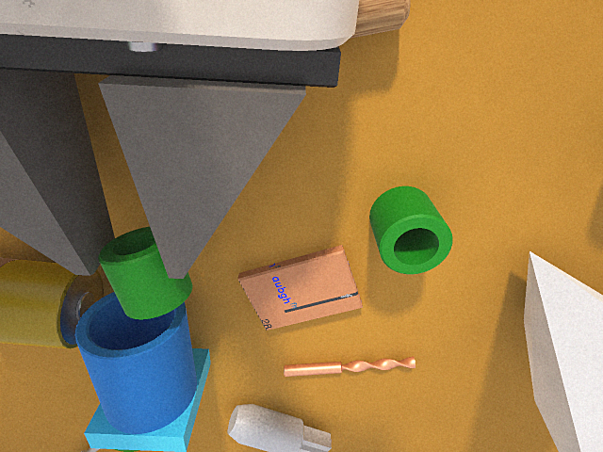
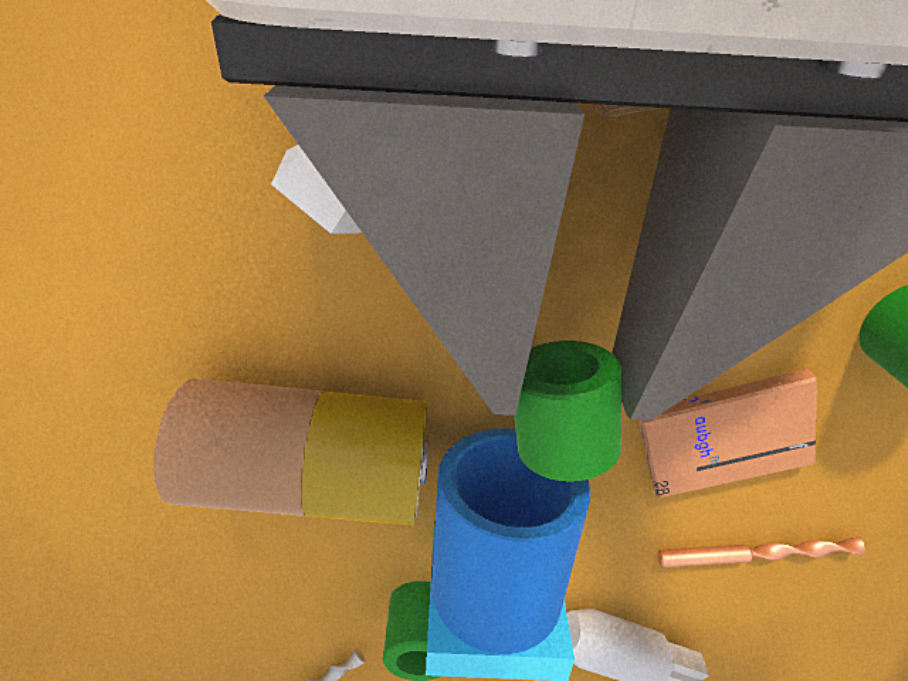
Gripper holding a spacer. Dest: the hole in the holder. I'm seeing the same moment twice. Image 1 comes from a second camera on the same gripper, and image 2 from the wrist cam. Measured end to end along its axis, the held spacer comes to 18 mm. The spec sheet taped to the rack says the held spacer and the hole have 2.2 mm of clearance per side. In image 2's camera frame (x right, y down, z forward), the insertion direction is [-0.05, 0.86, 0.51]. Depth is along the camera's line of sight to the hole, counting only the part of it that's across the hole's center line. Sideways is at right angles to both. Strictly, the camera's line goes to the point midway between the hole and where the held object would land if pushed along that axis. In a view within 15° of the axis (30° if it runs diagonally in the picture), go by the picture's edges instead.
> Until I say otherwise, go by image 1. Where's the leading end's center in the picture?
[159, 295]
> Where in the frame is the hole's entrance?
[132, 316]
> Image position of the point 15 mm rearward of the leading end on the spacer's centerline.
[140, 252]
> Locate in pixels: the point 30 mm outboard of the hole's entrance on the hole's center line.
[111, 233]
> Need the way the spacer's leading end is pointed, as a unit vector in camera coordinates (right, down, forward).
[0.14, 0.87, 0.47]
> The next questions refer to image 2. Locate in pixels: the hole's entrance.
[513, 477]
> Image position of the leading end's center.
[568, 445]
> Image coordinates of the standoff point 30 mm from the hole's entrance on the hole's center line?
[533, 351]
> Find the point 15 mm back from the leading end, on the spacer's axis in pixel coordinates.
[564, 380]
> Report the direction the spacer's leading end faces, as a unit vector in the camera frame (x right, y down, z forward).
[0.14, 0.87, 0.47]
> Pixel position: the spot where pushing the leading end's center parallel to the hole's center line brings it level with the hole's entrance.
[560, 480]
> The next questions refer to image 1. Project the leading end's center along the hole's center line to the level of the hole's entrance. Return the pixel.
[163, 319]
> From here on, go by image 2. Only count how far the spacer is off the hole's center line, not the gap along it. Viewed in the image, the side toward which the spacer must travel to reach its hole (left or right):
Left
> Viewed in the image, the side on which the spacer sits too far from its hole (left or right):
Right
